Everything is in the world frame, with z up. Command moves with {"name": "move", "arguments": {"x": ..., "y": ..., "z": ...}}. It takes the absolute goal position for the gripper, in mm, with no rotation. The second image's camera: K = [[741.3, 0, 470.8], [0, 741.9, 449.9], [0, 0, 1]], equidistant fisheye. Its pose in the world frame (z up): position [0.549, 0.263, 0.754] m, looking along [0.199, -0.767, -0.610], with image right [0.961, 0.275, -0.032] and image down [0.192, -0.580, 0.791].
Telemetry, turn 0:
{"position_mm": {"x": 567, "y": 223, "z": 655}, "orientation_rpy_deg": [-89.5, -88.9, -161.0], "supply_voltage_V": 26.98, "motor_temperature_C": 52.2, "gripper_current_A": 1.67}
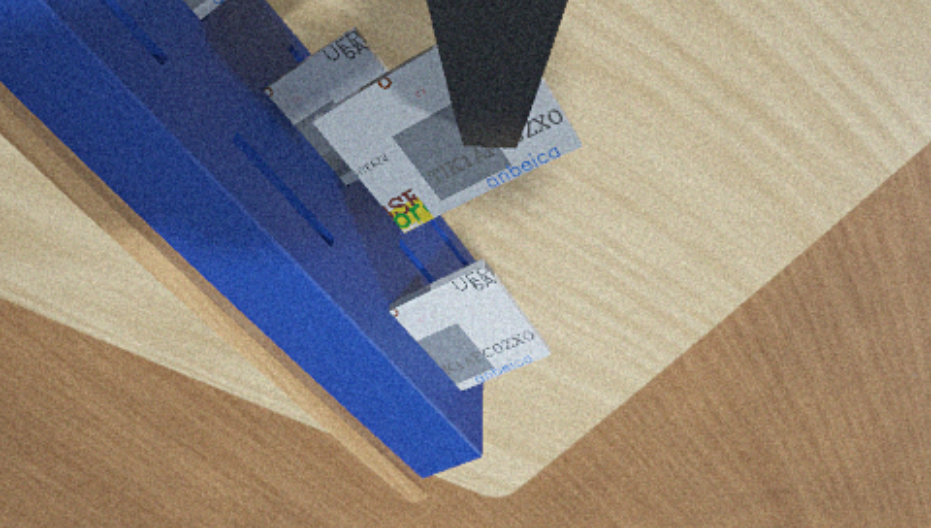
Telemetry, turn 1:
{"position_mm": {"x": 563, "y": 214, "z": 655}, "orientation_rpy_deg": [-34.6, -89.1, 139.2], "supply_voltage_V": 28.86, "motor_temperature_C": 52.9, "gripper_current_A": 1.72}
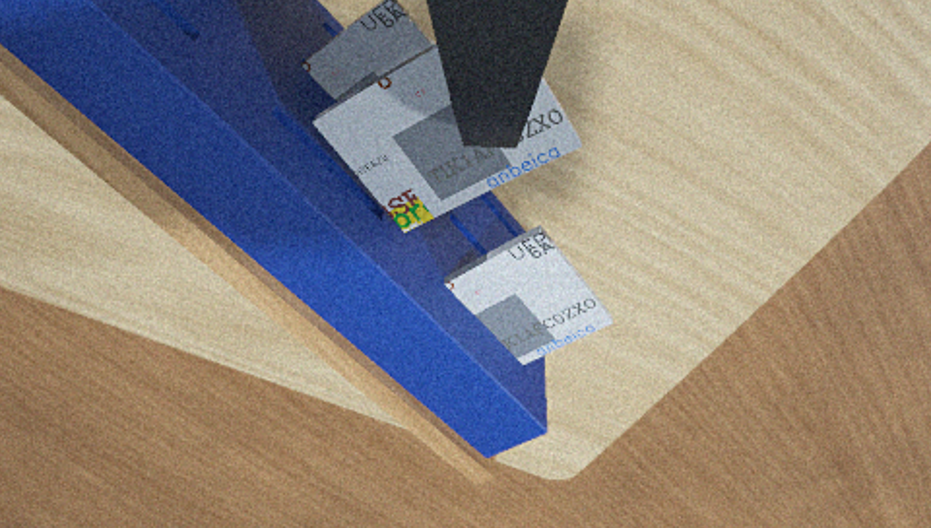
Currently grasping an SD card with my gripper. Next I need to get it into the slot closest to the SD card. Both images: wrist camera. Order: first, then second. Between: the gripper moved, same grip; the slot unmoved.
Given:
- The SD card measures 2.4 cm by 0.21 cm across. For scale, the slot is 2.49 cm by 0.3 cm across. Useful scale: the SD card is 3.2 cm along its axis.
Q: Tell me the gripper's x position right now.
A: 563
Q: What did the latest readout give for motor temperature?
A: 52.9 C
